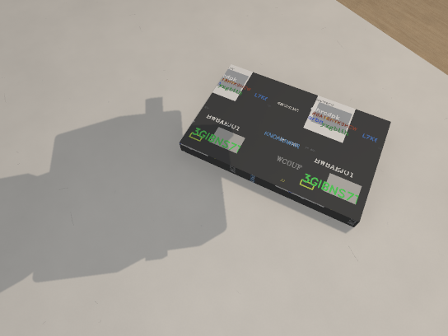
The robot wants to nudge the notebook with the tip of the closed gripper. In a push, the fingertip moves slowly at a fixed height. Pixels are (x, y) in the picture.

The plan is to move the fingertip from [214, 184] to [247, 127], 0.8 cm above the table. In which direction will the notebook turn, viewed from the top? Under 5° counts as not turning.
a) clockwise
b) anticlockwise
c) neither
a
